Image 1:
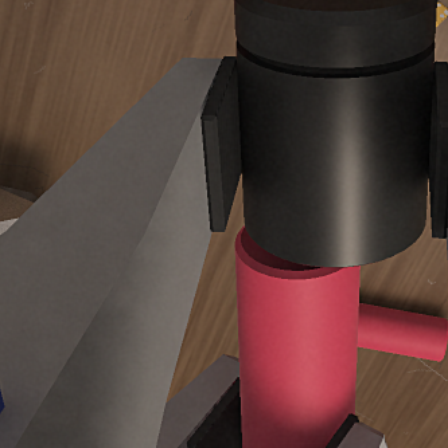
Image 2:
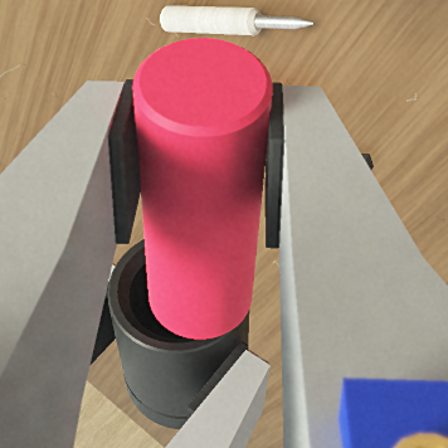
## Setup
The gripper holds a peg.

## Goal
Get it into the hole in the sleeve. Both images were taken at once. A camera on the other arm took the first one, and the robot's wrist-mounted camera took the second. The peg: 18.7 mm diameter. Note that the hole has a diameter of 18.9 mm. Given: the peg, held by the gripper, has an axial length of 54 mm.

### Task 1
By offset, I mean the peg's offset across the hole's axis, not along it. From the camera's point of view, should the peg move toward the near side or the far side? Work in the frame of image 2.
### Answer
Toward the far side.

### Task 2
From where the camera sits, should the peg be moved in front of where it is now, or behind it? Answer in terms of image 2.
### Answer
behind
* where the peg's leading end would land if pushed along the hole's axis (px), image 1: (297, 218)
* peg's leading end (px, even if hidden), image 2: (200, 295)
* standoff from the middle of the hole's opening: 3.1 mm
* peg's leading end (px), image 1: (298, 236)
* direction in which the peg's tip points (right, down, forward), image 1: [0.03, -0.90, -0.44]
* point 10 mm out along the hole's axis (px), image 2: (176, 257)
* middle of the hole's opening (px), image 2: (178, 287)
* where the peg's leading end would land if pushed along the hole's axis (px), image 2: (201, 304)
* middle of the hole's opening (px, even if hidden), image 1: (335, 217)

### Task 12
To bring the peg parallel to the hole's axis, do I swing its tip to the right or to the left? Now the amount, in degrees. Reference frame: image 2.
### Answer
right, 1.9°

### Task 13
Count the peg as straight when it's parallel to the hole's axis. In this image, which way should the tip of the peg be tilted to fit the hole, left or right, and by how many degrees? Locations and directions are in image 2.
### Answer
Right, 1.9 degrees
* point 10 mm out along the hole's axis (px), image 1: (335, 274)
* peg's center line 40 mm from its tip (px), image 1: (298, 435)

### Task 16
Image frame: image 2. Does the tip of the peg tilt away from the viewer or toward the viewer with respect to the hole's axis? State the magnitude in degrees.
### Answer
toward, 0.7°
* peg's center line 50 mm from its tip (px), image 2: (202, 101)
